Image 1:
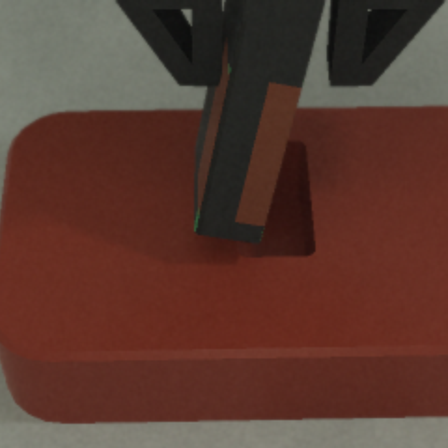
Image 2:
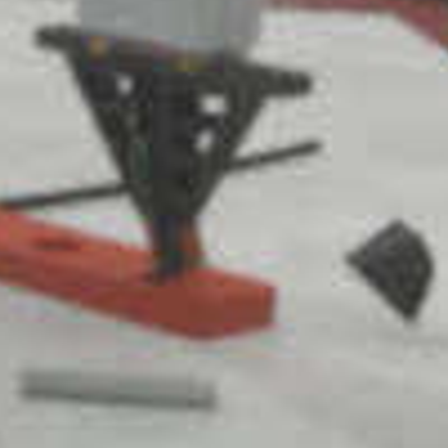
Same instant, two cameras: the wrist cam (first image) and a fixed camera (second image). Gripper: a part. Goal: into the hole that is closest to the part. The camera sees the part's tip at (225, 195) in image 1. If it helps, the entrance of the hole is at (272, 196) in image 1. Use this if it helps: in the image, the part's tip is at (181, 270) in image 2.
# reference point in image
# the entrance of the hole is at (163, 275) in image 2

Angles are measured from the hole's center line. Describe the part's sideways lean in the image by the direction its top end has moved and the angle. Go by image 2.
Left, 16°
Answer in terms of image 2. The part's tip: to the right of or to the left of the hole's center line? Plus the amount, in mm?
Right, 5 mm
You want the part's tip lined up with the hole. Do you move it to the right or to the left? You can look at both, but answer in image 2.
Left
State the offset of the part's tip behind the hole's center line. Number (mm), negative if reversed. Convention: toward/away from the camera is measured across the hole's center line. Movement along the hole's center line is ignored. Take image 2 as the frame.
-2
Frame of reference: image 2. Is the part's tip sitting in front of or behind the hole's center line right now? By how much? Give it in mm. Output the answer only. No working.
In front, 2 mm
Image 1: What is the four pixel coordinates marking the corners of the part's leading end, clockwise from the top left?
(194, 149), (253, 159), (260, 245), (194, 235)
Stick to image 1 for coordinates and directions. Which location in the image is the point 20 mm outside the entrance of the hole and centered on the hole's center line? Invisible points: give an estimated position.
(282, 33)
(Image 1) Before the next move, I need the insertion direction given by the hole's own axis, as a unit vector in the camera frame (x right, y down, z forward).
[0.00, 0.53, 0.85]
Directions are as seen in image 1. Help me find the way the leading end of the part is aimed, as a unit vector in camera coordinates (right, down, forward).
[-0.20, 0.67, 0.71]
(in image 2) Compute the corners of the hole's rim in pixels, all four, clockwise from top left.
(131, 276), (173, 268), (193, 274), (152, 282)
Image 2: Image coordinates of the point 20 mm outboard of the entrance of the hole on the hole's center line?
(167, 206)
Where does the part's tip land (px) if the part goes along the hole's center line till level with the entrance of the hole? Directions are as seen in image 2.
(180, 277)
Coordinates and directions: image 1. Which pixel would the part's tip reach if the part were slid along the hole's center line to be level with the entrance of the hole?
(225, 210)
